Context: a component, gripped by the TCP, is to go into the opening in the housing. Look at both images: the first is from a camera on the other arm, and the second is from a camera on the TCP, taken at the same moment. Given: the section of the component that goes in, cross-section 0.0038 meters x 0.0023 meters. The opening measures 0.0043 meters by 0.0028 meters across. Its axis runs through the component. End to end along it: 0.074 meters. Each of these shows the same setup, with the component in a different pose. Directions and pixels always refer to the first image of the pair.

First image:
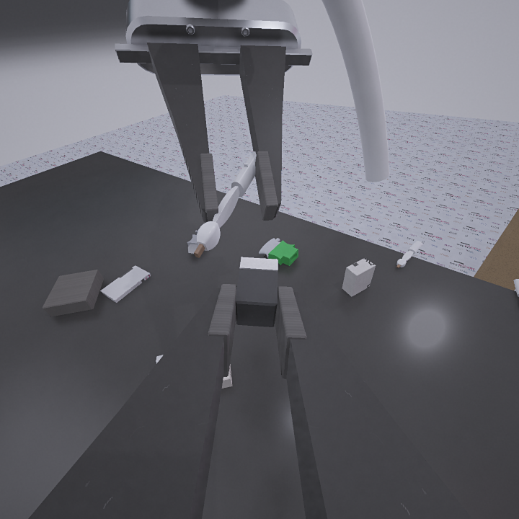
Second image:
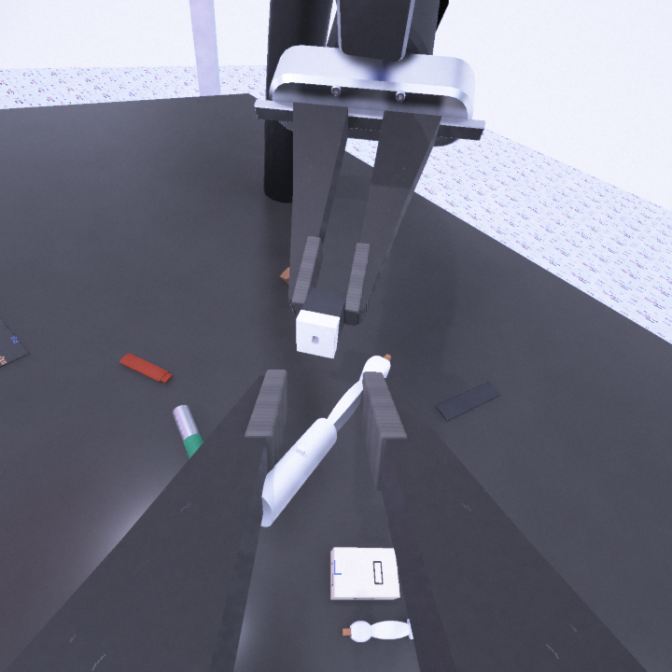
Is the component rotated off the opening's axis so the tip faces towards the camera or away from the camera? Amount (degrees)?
away, 15°
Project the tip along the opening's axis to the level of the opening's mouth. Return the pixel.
(194, 262)
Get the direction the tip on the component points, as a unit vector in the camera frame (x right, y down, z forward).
[-0.37, 0.79, -0.49]
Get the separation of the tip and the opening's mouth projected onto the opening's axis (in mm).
5 mm

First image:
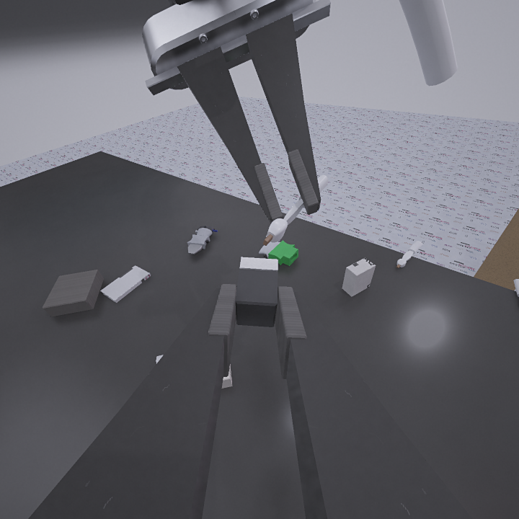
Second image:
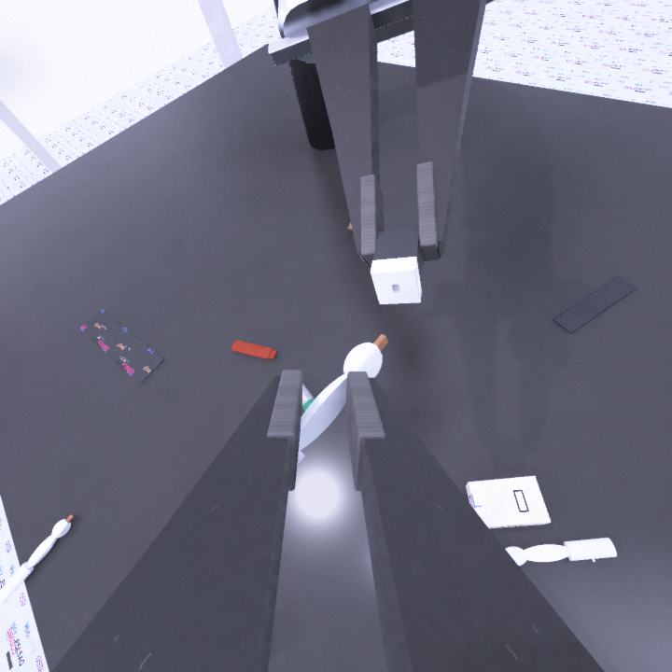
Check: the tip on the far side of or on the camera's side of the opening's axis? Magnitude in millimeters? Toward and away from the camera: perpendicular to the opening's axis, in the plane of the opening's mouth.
far side, 2 mm
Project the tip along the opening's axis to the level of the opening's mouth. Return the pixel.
(263, 274)
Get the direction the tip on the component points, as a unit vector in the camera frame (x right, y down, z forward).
[-0.54, 0.60, -0.59]
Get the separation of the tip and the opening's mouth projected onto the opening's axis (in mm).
21 mm
